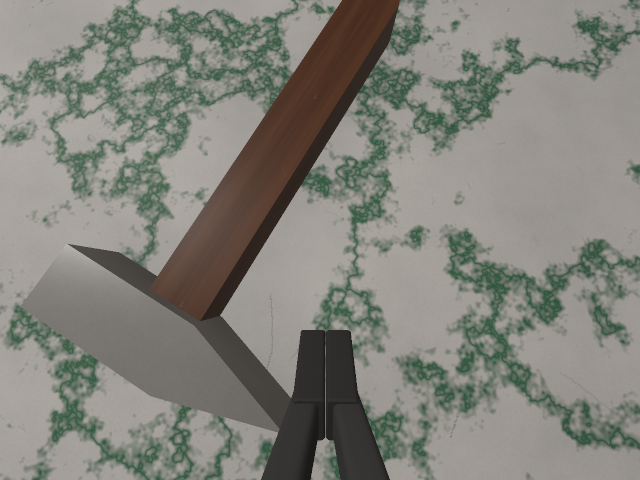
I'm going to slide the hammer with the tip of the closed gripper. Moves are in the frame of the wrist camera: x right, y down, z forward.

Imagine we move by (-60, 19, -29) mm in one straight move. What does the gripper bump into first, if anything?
The hammer

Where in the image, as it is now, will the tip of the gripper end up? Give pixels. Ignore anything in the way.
(106, 460)
